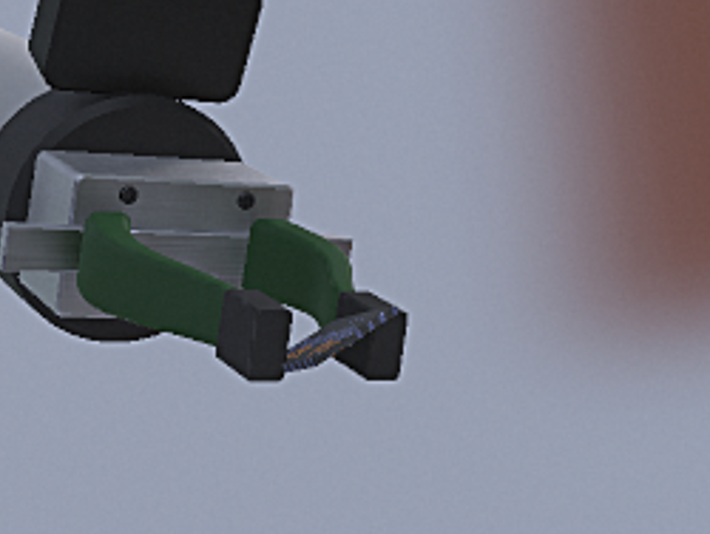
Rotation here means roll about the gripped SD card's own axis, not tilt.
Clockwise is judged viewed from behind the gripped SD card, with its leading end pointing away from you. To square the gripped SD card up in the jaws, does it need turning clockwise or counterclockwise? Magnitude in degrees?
counterclockwise, 29.8°
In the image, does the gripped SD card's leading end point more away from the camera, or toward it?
toward
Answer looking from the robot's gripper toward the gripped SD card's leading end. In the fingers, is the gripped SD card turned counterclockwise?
no
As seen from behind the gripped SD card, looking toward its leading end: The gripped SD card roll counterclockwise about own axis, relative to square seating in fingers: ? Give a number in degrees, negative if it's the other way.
-29.8
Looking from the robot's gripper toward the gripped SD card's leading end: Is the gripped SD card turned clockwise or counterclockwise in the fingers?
clockwise
